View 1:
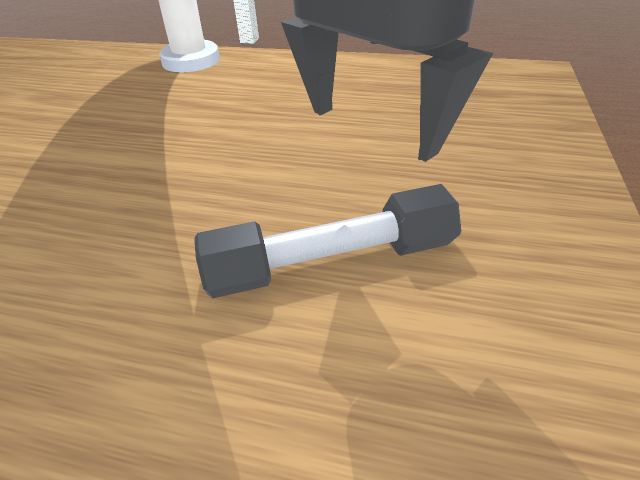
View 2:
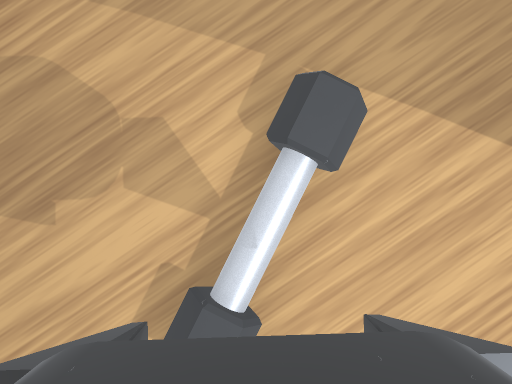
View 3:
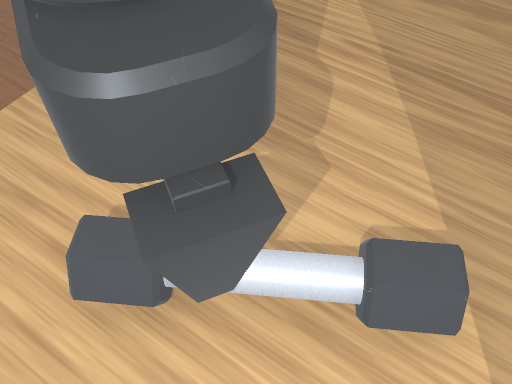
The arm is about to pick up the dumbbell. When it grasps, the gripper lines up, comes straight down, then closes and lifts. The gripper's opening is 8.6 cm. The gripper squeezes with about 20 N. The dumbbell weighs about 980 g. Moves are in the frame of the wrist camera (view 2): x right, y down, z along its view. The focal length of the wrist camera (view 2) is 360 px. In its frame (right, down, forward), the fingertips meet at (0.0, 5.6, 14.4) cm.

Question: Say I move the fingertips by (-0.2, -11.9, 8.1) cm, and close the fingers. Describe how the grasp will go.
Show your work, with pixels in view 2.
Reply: Open fingertips: (184, 93) and (322, 89)
Their height above the table: 2.0 cm
Way in: a finger hits the dumbbell at (331, 88).
Answer: A finger hits the dumbbell on the way in.

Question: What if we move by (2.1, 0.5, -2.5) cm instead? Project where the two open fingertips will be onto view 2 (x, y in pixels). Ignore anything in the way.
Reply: (190, 383) and (450, 374)
